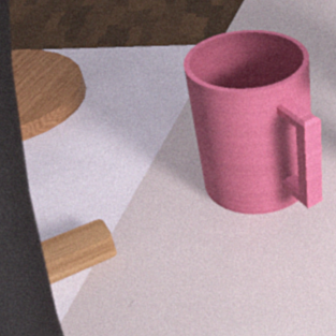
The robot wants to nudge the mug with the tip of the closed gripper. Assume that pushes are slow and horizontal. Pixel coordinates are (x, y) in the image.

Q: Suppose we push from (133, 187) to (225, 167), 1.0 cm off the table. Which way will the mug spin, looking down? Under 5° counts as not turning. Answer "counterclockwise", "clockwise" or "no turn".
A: clockwise
